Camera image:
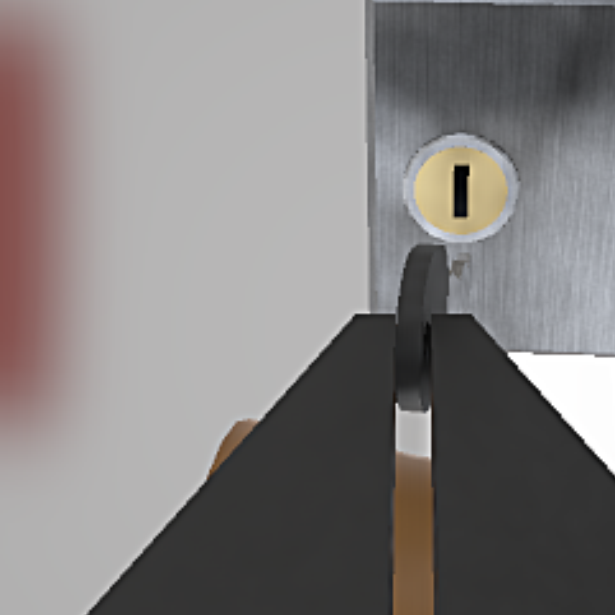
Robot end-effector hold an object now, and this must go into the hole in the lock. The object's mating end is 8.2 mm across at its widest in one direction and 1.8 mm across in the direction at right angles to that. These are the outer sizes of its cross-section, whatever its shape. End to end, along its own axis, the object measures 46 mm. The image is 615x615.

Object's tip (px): (466, 273)
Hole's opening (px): (460, 191)
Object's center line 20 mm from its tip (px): (445, 299)
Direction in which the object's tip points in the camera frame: [0.19, -0.22, 0.96]
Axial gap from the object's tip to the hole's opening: 7 mm
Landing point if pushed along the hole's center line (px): (467, 253)

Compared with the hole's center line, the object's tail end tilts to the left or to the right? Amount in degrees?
8° left

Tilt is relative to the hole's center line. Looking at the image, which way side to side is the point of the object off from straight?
Right

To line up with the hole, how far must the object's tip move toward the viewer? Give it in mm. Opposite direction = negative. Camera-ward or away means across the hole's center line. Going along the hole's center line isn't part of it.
10

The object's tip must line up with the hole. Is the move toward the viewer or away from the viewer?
Toward

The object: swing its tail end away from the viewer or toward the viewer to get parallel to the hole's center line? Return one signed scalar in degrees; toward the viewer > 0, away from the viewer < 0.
-15

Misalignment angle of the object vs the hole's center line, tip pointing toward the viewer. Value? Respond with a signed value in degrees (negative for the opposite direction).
-15
